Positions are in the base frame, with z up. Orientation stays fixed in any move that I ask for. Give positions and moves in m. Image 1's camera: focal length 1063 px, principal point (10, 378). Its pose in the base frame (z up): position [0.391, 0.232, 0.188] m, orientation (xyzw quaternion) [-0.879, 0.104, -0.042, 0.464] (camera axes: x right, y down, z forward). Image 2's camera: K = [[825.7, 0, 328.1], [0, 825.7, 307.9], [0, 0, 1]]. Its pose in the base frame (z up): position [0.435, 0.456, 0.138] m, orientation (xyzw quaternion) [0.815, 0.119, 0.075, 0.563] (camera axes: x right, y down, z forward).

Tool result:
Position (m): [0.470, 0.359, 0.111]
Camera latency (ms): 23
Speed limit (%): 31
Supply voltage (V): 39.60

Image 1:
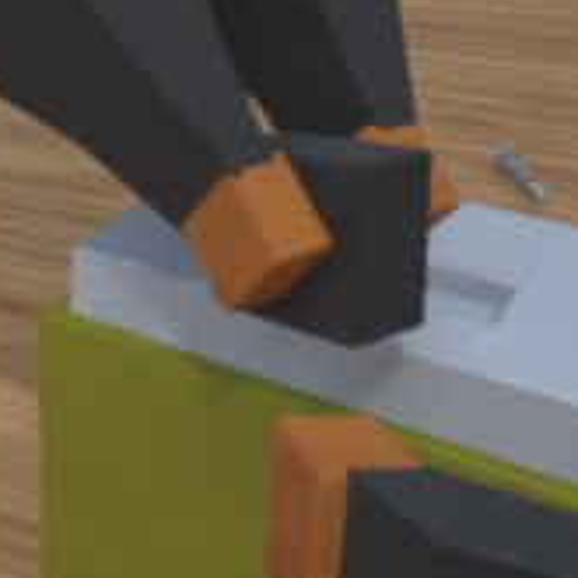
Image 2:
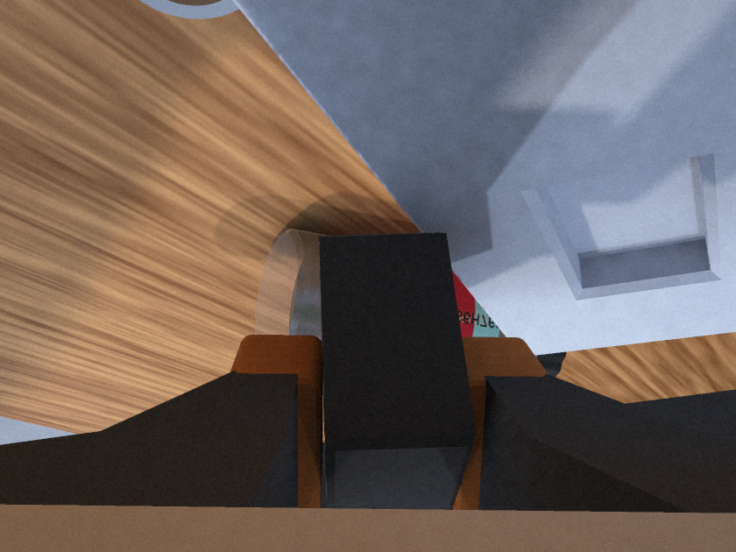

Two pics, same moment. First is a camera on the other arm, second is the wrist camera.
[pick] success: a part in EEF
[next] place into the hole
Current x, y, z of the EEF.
[0.470, 0.359, 0.111]
